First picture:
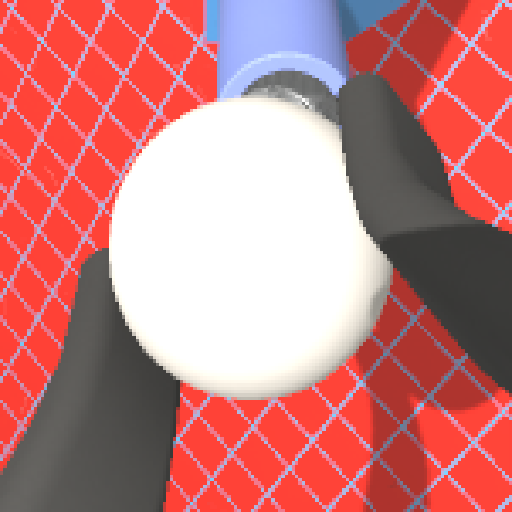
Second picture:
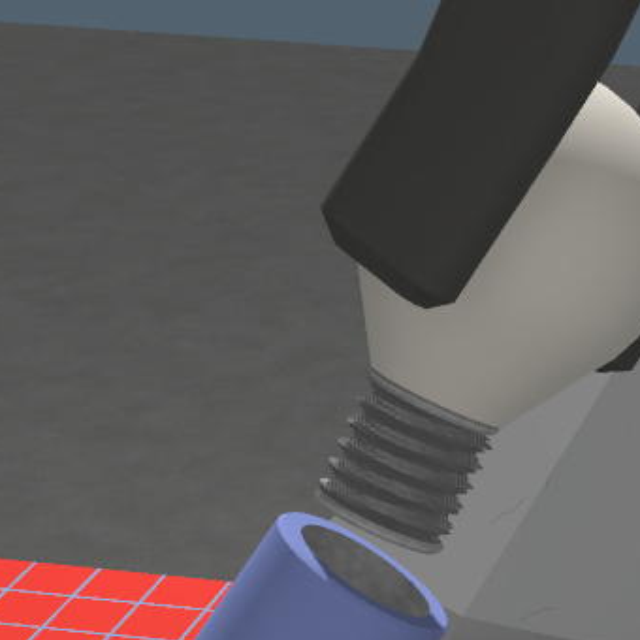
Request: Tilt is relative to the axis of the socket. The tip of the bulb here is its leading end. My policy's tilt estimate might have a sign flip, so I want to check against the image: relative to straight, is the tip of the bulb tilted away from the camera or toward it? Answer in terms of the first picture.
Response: The tip is tilted away from the camera.

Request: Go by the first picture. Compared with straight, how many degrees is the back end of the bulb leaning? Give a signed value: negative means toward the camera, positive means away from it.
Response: -9°

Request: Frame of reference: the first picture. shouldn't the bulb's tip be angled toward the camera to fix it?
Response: yes

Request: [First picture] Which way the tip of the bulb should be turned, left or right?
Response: It should be turned to the left.

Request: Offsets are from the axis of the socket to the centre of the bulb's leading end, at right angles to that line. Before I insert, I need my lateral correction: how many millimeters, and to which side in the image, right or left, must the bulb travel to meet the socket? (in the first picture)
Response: 1.6 mm, right
